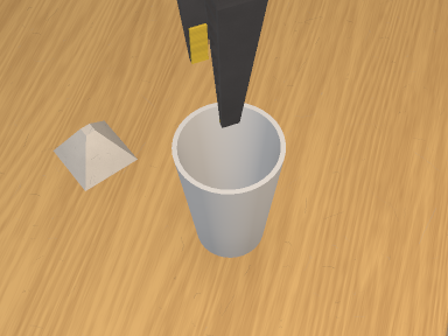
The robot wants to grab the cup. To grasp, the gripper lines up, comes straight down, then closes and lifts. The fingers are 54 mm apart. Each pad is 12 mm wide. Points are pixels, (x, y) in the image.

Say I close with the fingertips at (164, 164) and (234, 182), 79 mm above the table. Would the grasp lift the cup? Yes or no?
Yes
